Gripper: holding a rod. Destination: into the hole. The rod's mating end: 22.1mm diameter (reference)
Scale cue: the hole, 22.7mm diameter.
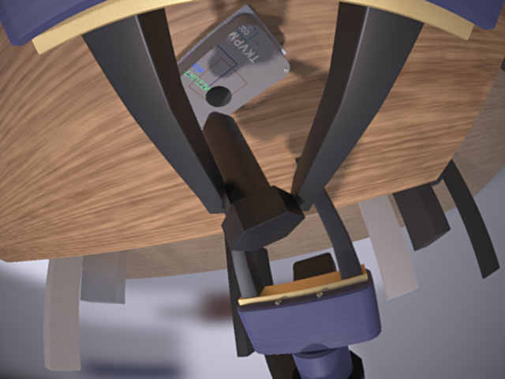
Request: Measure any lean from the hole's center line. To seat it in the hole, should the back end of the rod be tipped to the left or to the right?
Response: left
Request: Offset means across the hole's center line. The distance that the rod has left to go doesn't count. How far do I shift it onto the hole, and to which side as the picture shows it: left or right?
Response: 4.2 mm to the right
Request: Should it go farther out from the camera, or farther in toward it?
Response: Farther out from the camera, 14.7 mm.
